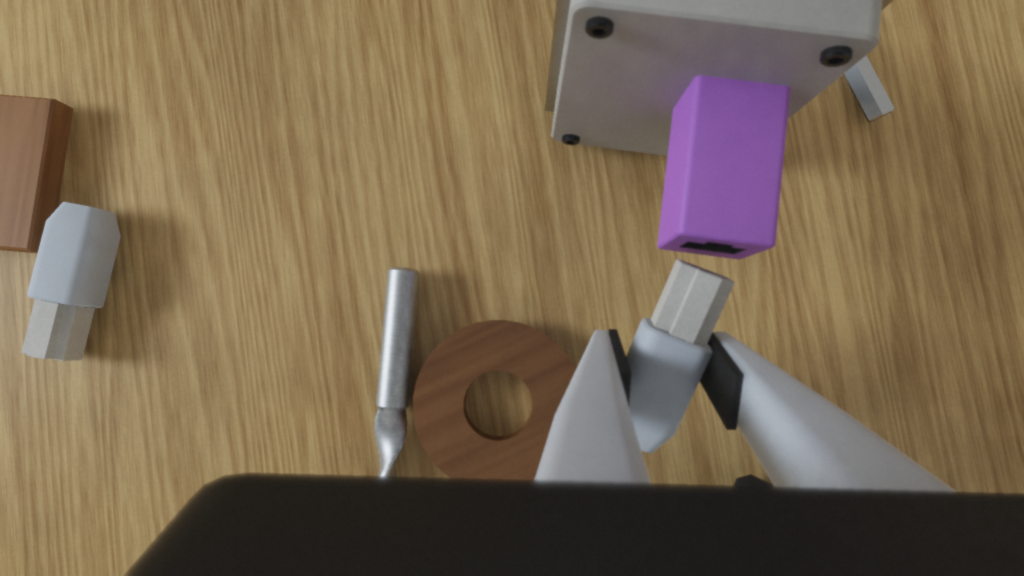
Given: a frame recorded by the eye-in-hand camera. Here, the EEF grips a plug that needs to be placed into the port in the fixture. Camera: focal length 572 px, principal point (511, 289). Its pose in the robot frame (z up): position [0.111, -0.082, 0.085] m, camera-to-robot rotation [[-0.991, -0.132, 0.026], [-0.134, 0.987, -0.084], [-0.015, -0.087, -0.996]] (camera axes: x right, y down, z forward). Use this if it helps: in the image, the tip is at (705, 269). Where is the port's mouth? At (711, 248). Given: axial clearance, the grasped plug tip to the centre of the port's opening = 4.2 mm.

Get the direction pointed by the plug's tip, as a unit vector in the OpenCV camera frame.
[0.34, -0.92, -0.22]

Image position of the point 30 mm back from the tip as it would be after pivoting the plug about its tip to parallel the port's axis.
(690, 411)

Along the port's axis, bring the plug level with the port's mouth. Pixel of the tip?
(707, 250)

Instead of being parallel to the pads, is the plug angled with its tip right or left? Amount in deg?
right, 19.6°

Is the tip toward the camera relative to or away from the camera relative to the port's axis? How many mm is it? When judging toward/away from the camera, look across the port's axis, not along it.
away, 3 mm

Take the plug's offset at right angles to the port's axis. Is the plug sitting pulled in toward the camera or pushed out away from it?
Pushed out away from the camera, 3 mm.

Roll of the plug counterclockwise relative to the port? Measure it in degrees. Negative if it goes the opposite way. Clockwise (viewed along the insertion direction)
2.0

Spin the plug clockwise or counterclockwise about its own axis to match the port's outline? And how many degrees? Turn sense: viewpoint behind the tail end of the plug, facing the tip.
clockwise, 2.0°

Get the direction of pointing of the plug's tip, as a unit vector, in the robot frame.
[-0.22, -0.93, 0.29]

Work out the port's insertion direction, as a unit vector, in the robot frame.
[0.00, -1.00, 0.00]

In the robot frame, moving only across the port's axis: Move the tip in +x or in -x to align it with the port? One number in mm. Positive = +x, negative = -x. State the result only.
0

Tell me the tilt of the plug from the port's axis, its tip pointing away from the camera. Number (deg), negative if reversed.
-12.8

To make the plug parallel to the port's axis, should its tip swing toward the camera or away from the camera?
away
